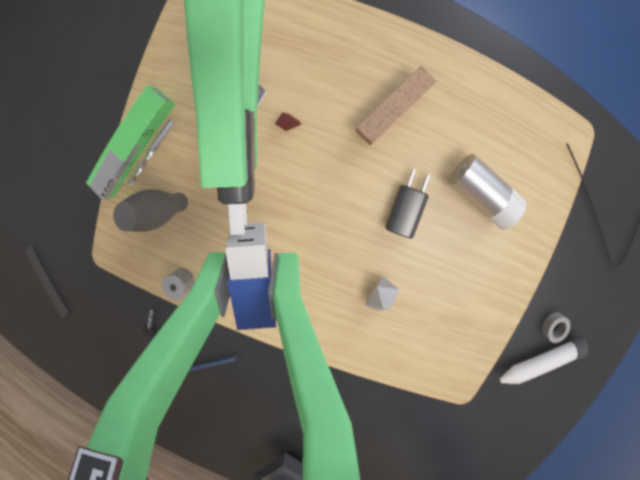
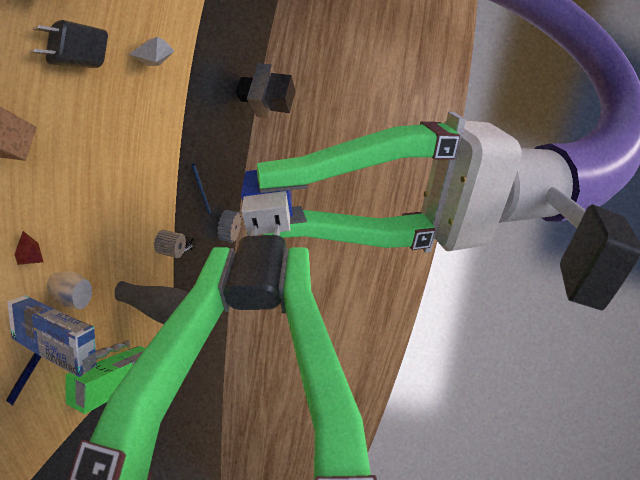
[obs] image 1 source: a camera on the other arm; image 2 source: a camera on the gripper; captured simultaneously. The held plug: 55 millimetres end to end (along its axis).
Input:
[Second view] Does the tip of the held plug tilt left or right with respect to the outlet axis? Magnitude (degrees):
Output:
6 degrees right

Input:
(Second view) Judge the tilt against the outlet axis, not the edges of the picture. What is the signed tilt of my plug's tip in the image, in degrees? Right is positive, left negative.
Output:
6°

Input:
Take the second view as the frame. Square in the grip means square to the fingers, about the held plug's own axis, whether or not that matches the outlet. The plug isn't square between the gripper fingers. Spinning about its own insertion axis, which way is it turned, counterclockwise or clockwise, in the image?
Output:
counterclockwise

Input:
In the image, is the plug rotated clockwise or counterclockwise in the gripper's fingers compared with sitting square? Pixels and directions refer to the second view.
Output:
counterclockwise

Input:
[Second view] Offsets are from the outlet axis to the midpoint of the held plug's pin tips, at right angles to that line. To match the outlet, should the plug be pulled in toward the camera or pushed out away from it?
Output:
Pulled in

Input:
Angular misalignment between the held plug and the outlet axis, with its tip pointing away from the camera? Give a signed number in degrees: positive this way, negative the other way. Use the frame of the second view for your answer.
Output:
+1

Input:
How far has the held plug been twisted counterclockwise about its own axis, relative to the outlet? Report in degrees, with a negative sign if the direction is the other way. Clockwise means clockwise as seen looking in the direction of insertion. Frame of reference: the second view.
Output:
-1

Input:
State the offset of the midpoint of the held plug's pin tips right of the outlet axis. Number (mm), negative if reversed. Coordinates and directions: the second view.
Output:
+1
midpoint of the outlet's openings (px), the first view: (246, 234)
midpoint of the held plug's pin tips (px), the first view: (239, 229)
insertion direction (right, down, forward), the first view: [0.02, 0.89, 0.46]
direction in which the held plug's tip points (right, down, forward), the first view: [-0.01, 0.93, 0.37]
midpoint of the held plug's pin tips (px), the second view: (266, 228)
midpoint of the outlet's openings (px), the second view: (266, 221)
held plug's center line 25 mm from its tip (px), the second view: (260, 257)
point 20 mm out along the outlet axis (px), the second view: (265, 244)
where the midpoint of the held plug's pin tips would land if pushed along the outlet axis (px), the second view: (267, 226)
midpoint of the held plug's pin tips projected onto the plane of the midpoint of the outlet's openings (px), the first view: (239, 234)

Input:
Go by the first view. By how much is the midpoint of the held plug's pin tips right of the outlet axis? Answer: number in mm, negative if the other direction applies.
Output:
-3
